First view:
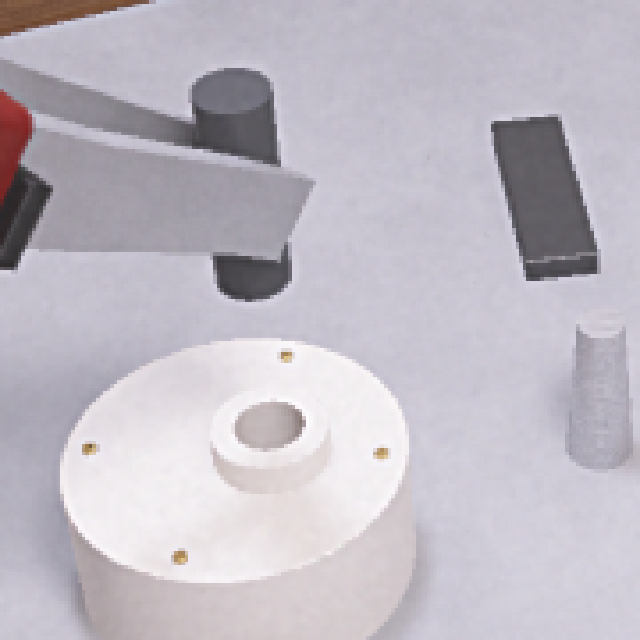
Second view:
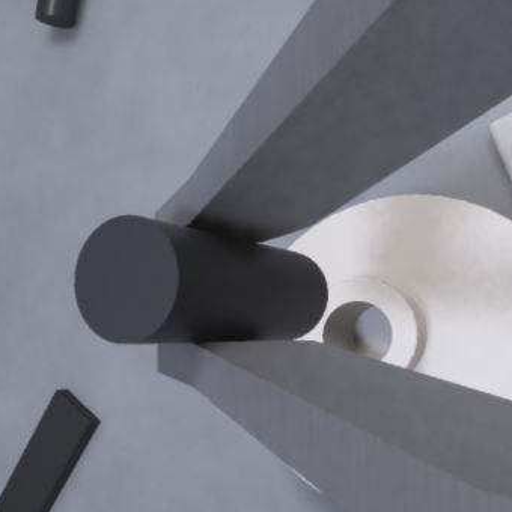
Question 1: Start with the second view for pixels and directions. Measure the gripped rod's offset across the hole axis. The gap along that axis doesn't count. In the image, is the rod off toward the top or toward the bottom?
Top
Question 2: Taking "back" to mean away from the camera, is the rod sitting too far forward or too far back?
too far forward
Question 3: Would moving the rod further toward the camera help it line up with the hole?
No
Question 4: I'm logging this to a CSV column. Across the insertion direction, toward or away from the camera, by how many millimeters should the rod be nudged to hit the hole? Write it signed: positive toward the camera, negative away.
-4.3
